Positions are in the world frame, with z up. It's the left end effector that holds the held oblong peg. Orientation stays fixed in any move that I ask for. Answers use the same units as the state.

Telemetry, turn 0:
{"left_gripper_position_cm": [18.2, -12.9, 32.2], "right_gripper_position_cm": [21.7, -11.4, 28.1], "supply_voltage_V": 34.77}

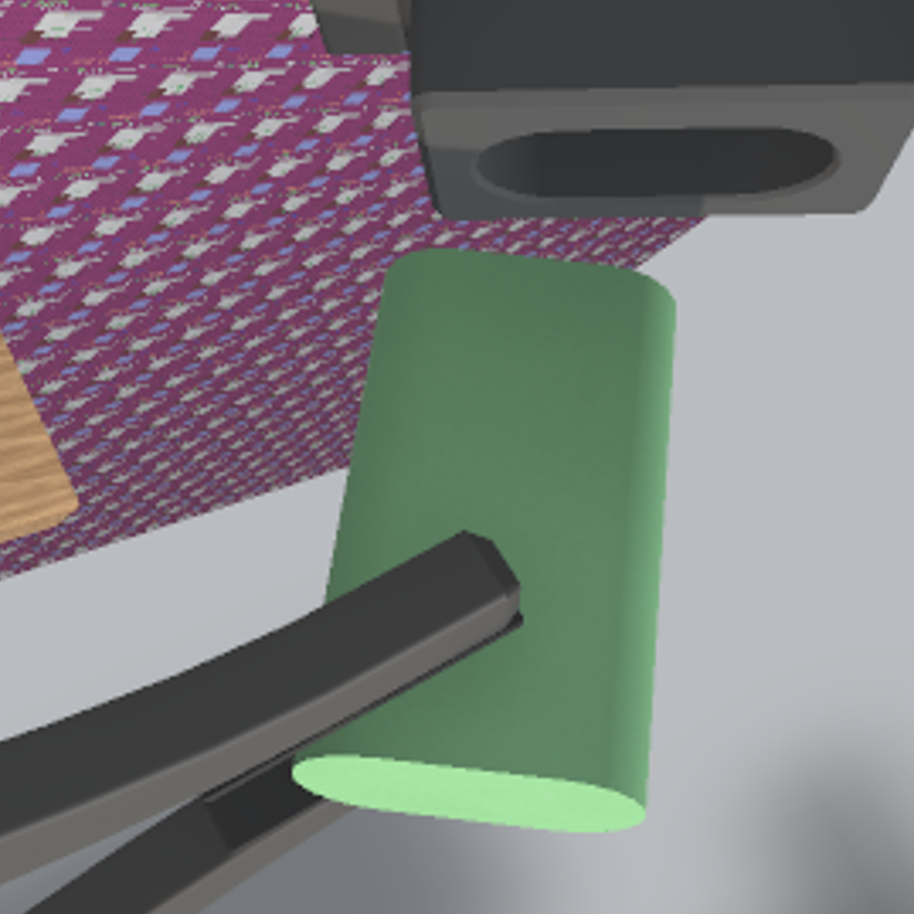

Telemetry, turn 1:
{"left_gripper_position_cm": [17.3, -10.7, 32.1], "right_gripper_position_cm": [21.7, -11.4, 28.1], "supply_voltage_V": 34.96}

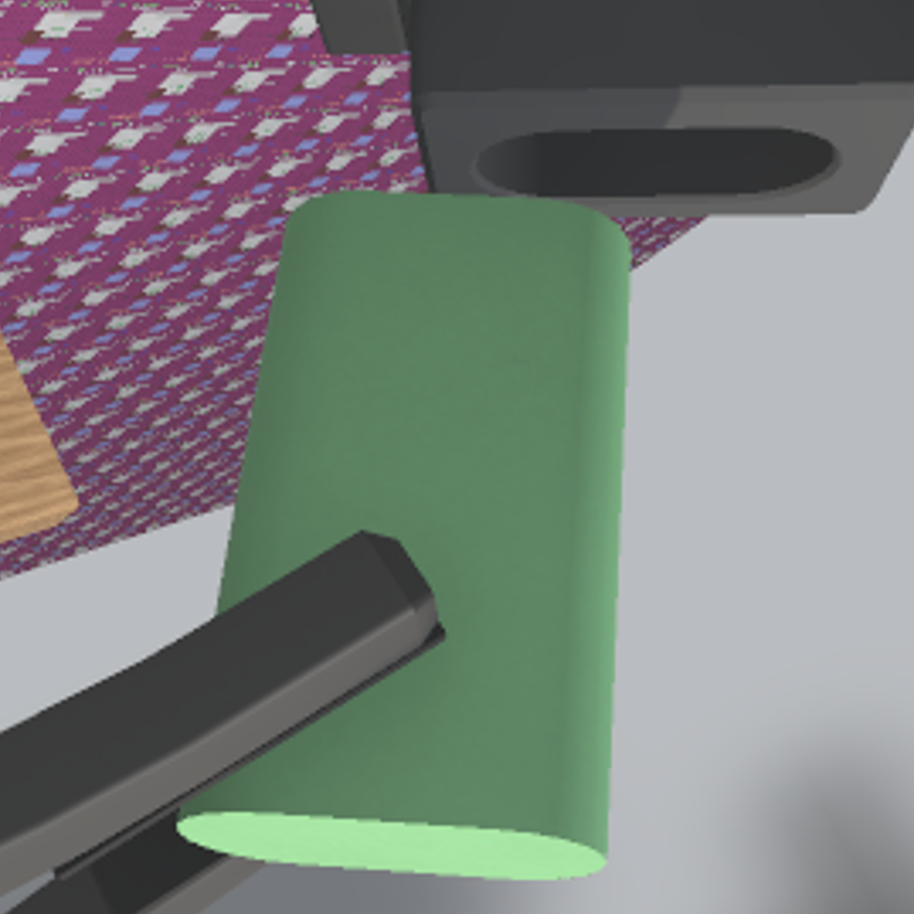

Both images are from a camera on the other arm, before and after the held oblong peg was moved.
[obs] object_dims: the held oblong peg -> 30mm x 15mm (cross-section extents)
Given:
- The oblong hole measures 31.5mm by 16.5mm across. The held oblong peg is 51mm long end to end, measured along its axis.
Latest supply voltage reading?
34.96 V

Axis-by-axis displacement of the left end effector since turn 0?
[-0.9, 2.2, -0.1]
